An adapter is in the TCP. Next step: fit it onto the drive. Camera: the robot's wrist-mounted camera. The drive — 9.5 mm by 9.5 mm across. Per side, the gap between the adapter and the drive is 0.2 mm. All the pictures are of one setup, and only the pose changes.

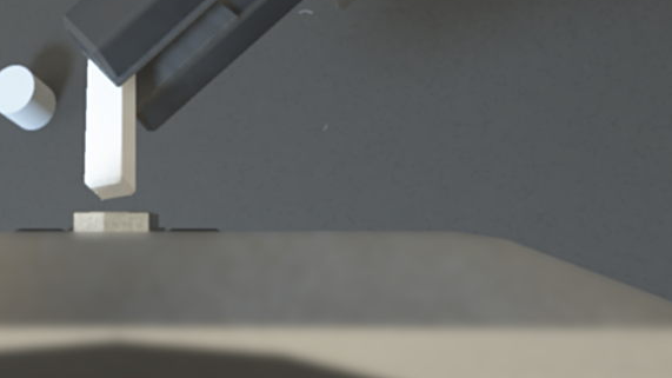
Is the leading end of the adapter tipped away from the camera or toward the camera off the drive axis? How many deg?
Toward, 22 degrees
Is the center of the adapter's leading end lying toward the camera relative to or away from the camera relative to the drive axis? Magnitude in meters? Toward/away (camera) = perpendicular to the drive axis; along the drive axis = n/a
Toward, 0.0008 m

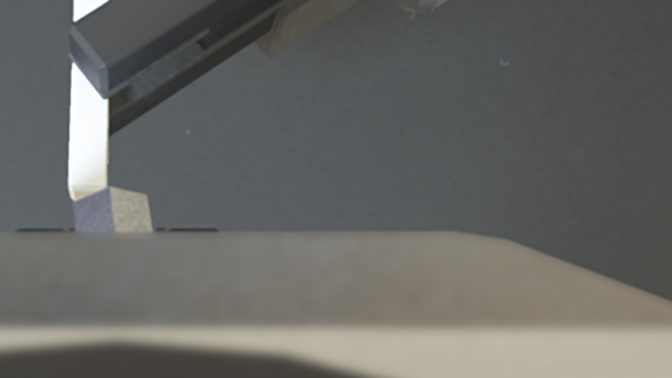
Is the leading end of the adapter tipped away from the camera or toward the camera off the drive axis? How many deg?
Away, 14 degrees
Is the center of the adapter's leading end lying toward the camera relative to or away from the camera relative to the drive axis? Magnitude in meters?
Toward, 0.0085 m

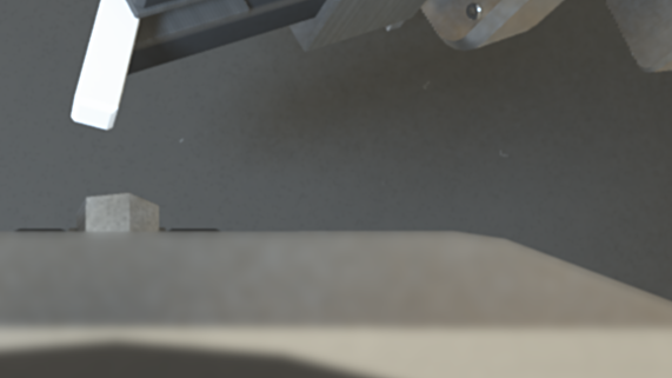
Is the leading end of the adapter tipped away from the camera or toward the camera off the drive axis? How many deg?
Toward, 1 degree
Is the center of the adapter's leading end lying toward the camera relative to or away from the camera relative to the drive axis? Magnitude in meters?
Away, 0.0185 m

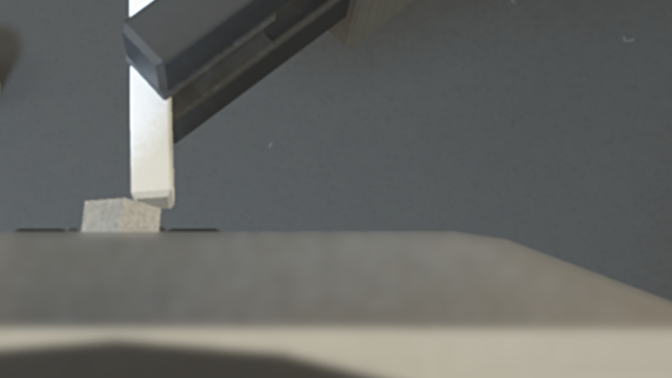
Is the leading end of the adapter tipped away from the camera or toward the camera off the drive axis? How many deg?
Toward, 7 degrees
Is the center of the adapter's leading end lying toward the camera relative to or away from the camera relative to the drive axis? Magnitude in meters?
Toward, 0.0006 m
